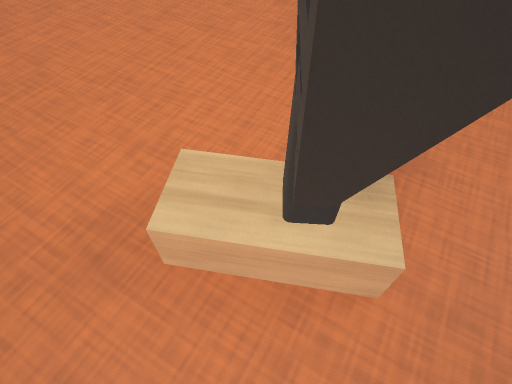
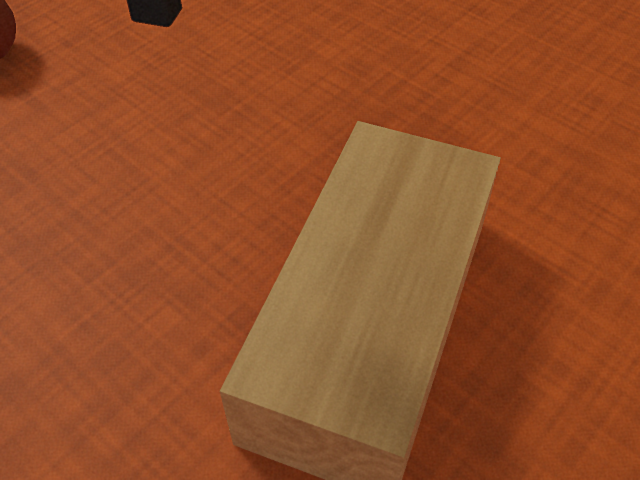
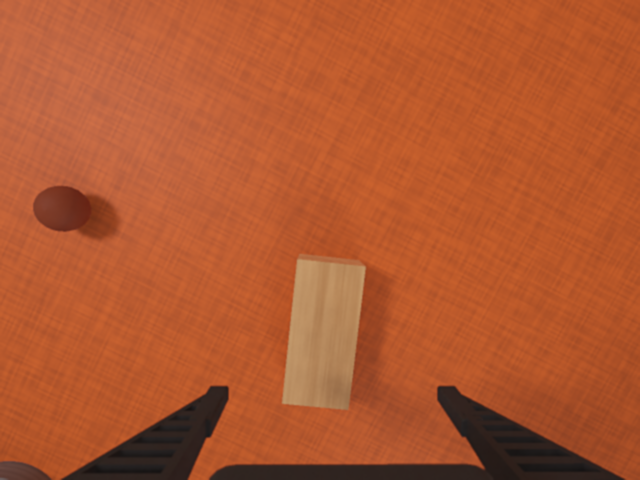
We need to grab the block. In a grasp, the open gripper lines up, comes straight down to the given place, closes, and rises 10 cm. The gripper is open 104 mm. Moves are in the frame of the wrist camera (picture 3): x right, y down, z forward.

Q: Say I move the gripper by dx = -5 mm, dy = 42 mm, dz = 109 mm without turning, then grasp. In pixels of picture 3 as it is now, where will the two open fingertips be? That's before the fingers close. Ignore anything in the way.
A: [259, 382] and [384, 382]

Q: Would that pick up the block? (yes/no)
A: yes

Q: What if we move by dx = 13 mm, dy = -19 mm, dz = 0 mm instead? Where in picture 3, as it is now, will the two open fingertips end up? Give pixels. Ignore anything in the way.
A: [254, 354] and [461, 354]

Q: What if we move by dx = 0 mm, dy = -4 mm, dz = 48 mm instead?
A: [249, 351] and [410, 351]

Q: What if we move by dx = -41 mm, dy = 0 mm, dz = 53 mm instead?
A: [189, 355] and [346, 355]

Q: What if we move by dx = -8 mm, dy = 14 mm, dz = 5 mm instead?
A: [216, 415] and [418, 415]
